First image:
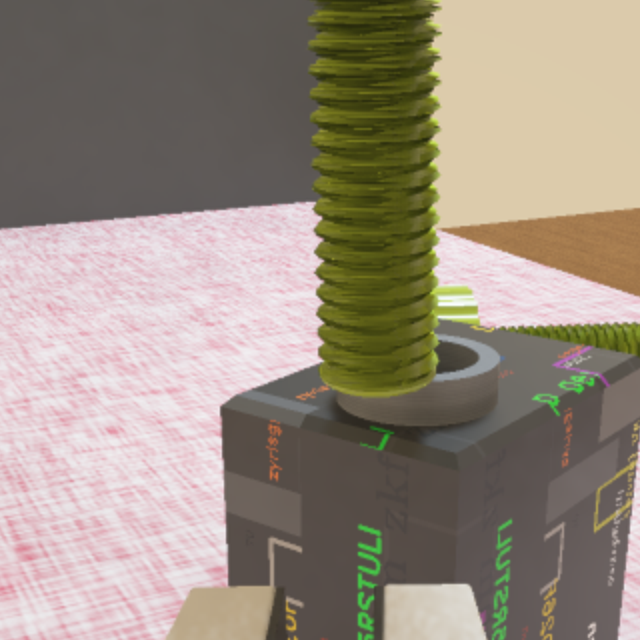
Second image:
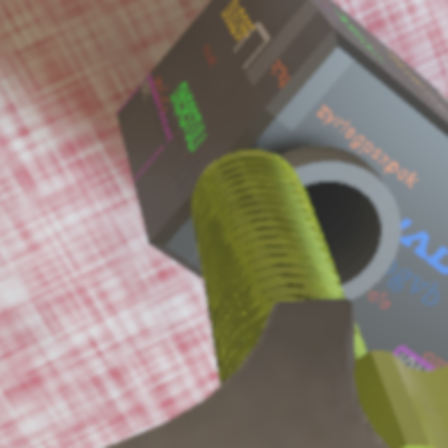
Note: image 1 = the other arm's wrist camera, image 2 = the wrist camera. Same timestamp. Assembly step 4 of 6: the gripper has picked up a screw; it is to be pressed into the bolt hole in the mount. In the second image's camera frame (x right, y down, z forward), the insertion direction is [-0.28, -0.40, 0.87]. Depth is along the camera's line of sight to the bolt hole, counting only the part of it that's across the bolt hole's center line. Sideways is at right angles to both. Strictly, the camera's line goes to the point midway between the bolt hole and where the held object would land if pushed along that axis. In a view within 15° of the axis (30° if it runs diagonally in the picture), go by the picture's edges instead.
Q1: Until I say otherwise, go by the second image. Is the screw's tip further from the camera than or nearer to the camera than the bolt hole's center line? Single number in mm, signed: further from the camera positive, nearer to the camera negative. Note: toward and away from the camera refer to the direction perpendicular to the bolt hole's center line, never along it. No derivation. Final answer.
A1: -12.9

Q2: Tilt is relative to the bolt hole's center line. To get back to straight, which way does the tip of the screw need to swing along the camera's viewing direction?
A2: Toward the camera

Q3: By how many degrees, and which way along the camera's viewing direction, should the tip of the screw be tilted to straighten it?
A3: 3° toward the camera

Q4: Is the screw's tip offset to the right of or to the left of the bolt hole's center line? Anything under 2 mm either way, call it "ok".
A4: left
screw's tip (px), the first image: (377,375)
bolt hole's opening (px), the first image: (418,355)
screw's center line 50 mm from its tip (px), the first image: (374,54)
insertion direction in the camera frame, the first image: [0.00, 0.91, 0.41]
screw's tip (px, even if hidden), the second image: (248,201)
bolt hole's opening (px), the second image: (323,236)
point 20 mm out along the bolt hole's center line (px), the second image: (349,286)
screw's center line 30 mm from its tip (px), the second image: (267,273)
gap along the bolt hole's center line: 0.8 mm
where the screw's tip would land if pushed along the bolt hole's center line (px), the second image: (247,199)
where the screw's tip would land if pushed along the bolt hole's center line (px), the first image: (377,380)
